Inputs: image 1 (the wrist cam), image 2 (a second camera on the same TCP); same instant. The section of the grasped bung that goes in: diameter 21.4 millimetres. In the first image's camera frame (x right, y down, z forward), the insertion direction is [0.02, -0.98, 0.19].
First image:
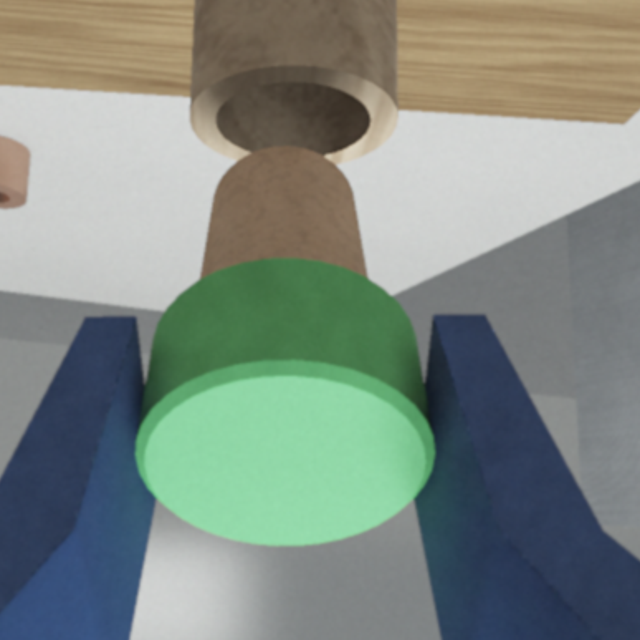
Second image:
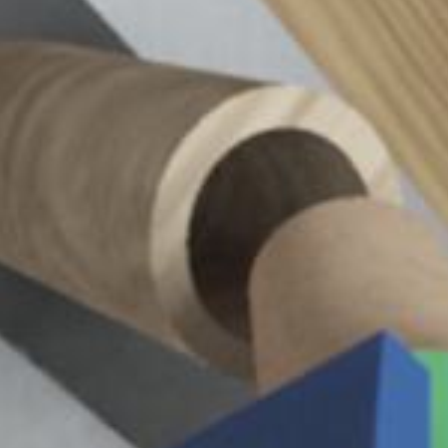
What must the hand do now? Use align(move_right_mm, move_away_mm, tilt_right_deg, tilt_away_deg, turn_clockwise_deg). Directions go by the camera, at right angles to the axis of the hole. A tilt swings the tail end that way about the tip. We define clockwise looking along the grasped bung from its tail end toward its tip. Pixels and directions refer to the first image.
align(1.1, 2.0, -1, 32, 0)
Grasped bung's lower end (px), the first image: (283, 210)
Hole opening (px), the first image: (293, 124)
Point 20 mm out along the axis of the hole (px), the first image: (290, 256)
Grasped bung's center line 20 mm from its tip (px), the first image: (283, 307)
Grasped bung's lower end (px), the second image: (352, 289)
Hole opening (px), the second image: (284, 240)
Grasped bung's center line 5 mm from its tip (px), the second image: (359, 320)
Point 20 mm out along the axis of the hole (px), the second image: (392, 277)
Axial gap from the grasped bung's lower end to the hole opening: 1.39 cm
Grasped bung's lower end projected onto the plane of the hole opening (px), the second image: (280, 262)
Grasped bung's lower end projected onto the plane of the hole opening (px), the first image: (285, 117)
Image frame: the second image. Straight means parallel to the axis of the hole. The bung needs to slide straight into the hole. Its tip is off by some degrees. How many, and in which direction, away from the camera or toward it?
14 degrees, away from the camera.
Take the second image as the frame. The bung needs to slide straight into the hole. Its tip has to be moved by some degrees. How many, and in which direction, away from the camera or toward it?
14 degrees, toward the camera.
